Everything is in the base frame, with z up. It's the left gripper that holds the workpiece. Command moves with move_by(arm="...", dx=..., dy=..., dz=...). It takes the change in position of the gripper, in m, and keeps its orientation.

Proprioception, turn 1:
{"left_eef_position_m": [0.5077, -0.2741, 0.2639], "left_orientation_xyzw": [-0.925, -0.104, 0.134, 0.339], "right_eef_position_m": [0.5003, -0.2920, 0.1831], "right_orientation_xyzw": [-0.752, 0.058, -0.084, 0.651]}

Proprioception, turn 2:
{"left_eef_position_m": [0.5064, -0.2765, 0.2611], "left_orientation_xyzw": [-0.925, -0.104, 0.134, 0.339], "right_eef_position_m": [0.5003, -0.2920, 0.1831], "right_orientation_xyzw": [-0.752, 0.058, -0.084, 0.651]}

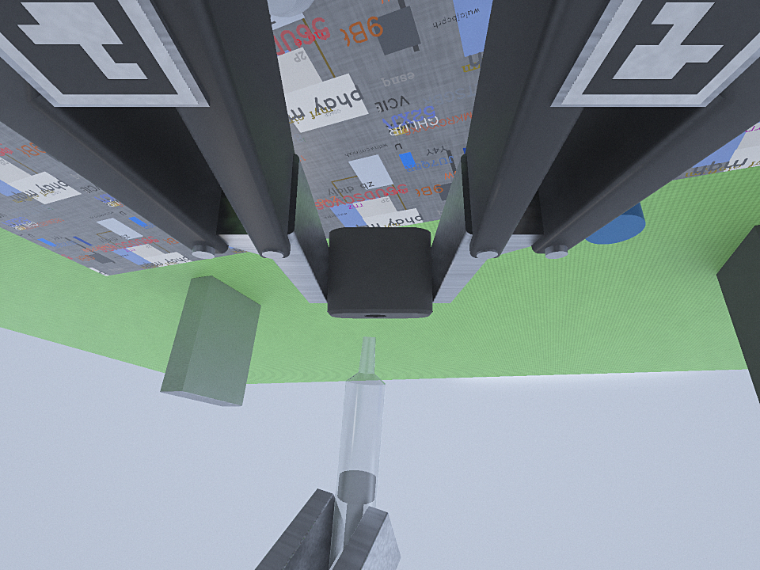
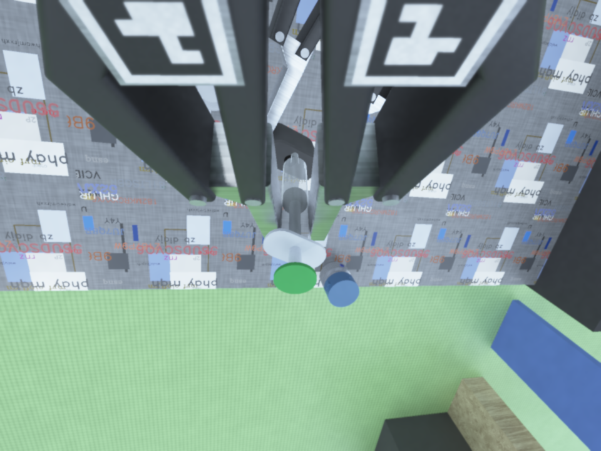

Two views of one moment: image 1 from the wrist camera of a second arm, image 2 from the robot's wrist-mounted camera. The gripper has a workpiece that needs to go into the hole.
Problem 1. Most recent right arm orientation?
[-0.752, 0.058, -0.084, 0.651]

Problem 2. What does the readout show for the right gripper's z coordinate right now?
0.1831
